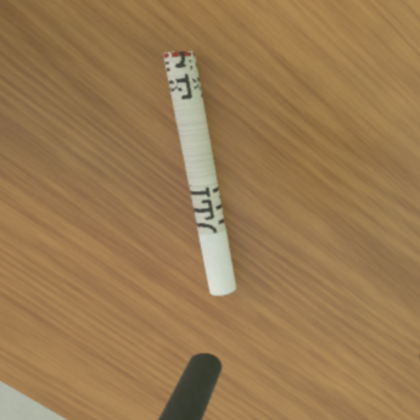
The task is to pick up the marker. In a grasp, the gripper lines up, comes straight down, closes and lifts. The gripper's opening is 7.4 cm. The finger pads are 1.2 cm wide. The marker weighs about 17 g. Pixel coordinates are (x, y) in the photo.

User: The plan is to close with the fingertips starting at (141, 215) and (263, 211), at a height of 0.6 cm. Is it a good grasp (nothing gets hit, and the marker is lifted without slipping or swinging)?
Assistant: Yes
